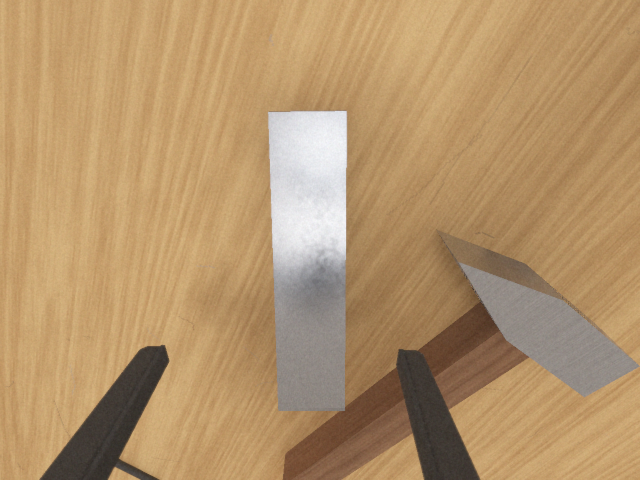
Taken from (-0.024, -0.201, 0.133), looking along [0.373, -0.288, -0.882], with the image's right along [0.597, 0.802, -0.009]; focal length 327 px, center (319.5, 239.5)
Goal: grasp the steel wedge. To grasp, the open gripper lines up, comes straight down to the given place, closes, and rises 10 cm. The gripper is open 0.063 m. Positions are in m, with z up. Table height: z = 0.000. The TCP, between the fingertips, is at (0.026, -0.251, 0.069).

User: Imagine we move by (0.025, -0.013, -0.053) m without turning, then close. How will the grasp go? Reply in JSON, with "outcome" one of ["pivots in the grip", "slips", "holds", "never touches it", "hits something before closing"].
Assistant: {"outcome": "holds"}

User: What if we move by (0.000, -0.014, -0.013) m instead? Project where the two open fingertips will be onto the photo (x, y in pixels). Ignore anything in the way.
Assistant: (156, 339) and (351, 342)

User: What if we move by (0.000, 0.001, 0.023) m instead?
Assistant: (126, 433) and (423, 438)

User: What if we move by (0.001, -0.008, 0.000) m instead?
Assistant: (150, 365) and (373, 369)

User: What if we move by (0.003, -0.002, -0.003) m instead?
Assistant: (176, 355) and (394, 358)

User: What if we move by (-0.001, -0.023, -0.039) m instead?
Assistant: (167, 301) and (325, 304)

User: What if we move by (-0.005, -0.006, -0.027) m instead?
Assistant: (177, 292) and (359, 294)

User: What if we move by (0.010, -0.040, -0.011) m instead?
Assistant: (127, 393) and (306, 396)
